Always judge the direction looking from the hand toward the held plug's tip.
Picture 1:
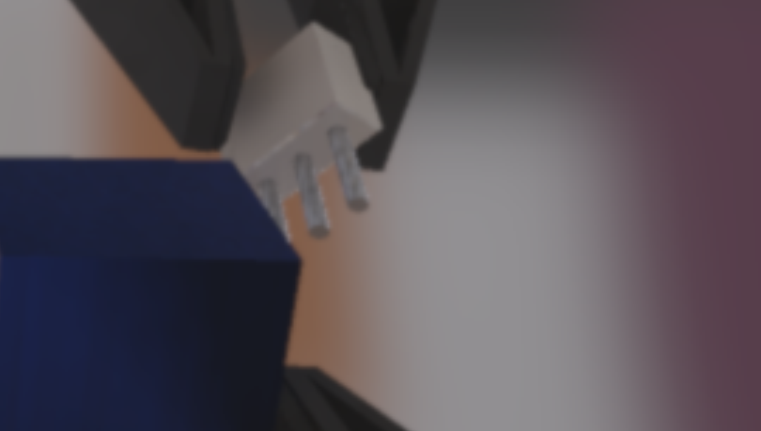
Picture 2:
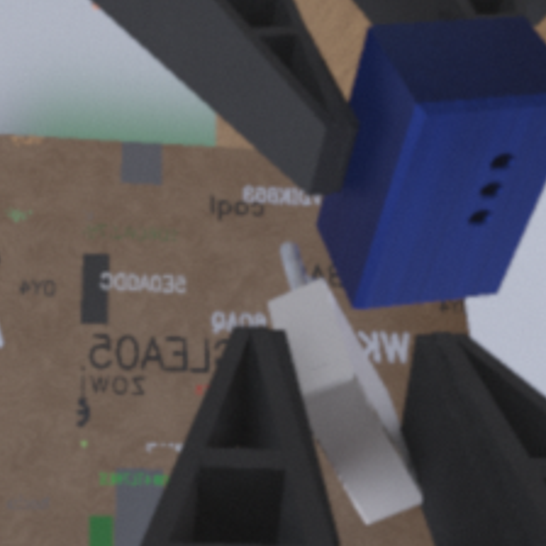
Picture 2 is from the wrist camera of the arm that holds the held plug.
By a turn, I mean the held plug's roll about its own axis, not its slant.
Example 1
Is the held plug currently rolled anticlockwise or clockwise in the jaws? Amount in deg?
31 deg anticlockwise

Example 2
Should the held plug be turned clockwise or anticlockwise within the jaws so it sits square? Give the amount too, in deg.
31 deg clockwise
